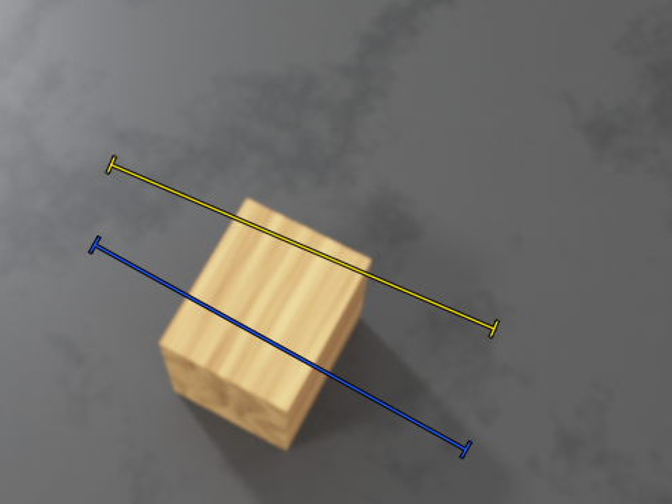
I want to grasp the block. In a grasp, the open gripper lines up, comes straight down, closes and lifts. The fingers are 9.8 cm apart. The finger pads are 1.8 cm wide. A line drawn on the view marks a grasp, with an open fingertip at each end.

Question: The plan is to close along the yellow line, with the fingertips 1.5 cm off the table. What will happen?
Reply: It's held firmly, and lifts cleanly.
